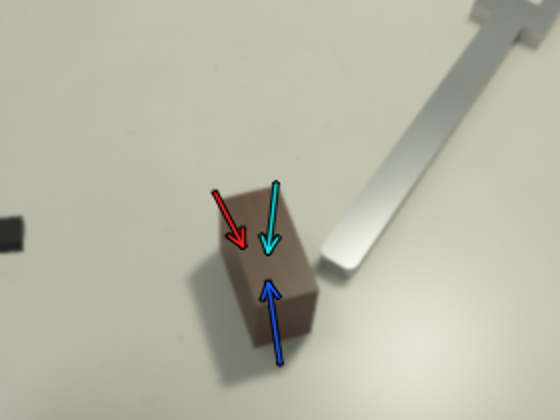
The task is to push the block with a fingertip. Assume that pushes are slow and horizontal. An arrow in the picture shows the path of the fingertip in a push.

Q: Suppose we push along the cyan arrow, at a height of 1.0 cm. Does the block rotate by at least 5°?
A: No.
